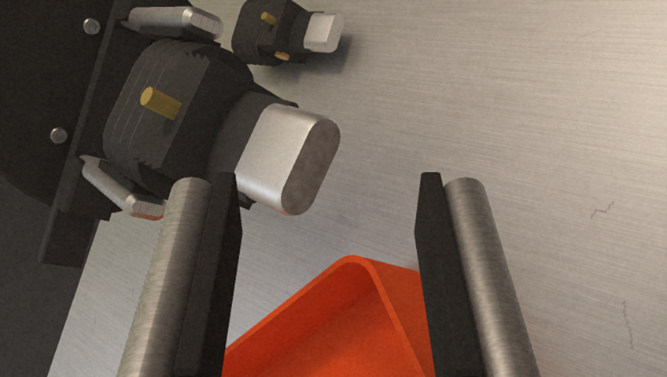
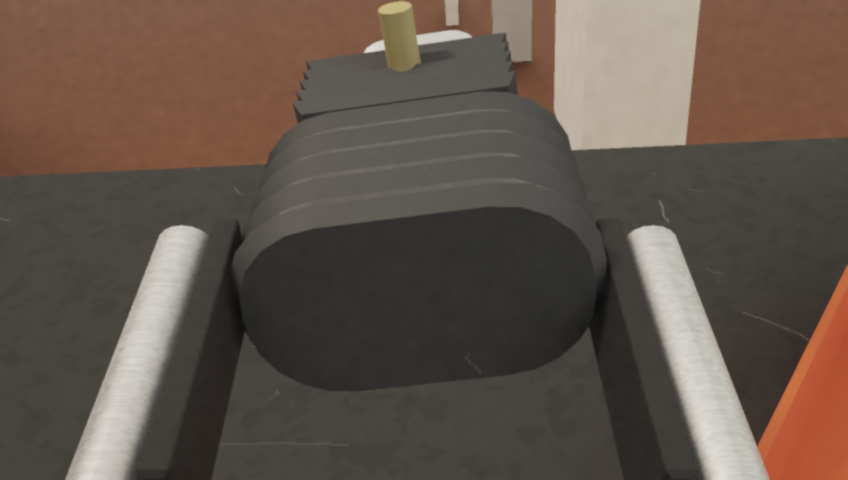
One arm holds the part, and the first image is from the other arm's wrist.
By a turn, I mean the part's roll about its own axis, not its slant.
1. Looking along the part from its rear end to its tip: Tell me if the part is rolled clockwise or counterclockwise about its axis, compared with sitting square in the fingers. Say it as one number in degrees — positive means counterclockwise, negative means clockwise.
9
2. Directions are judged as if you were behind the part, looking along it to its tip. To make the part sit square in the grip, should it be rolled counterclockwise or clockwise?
clockwise
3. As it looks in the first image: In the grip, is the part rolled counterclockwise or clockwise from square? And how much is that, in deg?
9 degrees clockwise
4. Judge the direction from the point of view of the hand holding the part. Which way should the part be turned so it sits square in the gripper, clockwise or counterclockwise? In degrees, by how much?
9 degrees clockwise
